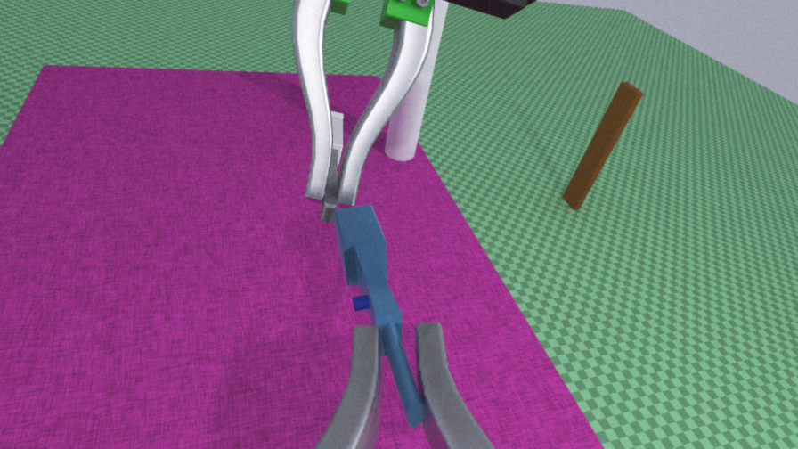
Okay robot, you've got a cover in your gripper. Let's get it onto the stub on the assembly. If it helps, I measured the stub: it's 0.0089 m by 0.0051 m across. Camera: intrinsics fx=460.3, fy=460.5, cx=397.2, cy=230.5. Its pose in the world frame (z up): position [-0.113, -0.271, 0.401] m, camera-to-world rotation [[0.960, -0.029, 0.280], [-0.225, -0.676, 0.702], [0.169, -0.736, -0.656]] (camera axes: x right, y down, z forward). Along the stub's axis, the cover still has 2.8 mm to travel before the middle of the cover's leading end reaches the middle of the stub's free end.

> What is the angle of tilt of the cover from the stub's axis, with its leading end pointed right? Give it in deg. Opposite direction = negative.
-9

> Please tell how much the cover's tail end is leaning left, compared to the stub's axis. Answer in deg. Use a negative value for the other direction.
-9

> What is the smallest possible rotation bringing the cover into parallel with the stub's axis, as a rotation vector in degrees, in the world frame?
[-2, -1, -9]

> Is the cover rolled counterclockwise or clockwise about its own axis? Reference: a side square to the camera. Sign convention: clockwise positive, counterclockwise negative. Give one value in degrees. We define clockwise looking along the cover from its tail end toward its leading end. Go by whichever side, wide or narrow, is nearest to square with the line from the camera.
10

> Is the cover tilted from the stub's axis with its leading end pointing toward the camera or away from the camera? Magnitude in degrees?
3° toward

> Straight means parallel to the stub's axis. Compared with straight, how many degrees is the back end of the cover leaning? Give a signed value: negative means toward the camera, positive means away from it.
+3°

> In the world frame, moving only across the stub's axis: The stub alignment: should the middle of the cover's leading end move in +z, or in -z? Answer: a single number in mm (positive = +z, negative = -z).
2.7

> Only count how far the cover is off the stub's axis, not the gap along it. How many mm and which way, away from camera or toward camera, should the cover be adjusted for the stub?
3.7 mm toward the camera.

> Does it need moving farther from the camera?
No.

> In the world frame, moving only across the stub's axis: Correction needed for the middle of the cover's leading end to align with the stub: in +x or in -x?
-x

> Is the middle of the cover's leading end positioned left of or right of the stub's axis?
right

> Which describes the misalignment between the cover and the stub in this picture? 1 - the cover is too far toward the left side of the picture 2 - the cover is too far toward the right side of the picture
2

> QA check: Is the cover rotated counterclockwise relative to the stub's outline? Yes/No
Yes

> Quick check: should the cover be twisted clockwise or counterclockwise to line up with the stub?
clockwise

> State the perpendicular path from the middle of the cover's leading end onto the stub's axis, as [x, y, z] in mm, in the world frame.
[-10.5, 2.1, 2.7]

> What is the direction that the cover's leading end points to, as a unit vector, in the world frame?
[-0.01, 0.99, -0.13]
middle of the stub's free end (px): (328, 214)
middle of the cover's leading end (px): (354, 226)
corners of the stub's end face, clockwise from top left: (326, 207), (333, 208), (330, 222), (323, 221)
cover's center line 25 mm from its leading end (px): (367, 265)
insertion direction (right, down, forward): [-0.10, -0.54, 0.83]
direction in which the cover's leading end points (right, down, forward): [-0.26, -0.57, 0.78]
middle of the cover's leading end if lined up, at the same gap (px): (328, 218)
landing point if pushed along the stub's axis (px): (354, 222)
